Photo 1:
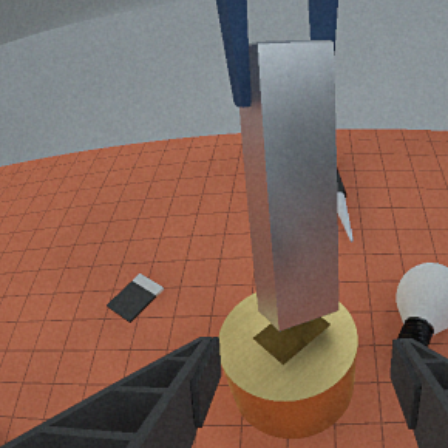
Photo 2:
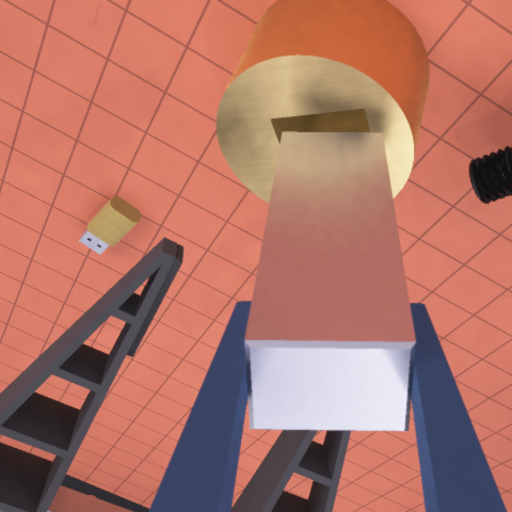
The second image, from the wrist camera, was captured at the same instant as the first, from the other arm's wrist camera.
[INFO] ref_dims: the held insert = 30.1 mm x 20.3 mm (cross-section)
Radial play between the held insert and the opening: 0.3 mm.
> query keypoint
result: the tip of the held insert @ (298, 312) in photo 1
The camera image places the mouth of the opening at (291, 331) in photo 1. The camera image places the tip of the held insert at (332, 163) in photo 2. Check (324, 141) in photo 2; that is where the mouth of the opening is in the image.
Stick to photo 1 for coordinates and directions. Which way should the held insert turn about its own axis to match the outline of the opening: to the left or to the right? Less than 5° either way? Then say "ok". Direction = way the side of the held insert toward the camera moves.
Right
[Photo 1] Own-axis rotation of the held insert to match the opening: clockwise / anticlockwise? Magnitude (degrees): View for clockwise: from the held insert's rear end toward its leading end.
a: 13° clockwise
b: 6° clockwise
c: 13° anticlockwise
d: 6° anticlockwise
c
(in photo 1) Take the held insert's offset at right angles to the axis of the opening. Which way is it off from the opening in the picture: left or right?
Right
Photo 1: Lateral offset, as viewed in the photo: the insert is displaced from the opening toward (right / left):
Right
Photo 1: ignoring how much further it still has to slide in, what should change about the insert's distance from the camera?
make it closer
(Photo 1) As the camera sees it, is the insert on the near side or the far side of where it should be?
the far side
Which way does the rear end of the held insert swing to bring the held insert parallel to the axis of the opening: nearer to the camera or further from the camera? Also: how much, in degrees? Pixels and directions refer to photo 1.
Nearer, 22°
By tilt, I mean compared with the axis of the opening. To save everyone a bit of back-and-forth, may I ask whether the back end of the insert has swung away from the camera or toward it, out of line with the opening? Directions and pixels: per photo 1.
Away
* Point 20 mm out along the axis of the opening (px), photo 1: (288, 304)
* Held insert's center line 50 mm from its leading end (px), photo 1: (292, 205)
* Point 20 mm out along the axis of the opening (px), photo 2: (311, 182)
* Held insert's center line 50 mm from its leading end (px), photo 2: (331, 234)
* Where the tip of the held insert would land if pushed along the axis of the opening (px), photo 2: (338, 141)
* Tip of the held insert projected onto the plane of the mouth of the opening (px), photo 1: (299, 326)
